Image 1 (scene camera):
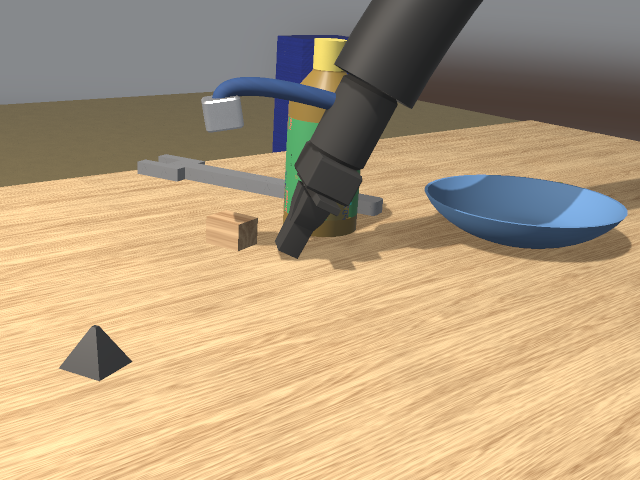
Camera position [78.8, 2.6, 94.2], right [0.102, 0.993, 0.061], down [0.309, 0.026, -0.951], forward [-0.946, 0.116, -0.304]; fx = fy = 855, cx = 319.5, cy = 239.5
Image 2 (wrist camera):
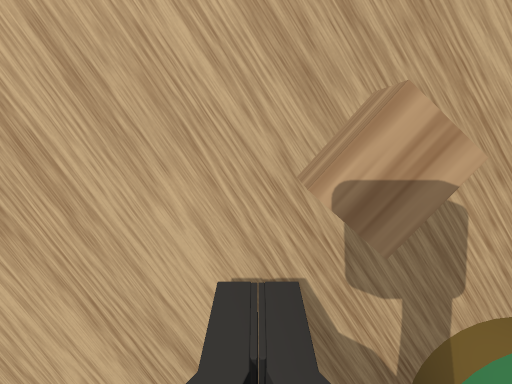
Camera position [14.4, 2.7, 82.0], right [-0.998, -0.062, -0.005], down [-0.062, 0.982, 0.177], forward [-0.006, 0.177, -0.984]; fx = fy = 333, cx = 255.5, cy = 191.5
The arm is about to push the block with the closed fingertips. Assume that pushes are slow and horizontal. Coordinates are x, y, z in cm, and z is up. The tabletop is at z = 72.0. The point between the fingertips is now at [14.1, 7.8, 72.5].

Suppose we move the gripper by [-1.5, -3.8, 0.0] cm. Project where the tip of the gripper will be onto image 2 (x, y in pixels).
[317, 180]

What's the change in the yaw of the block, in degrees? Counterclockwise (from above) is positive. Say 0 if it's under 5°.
-20
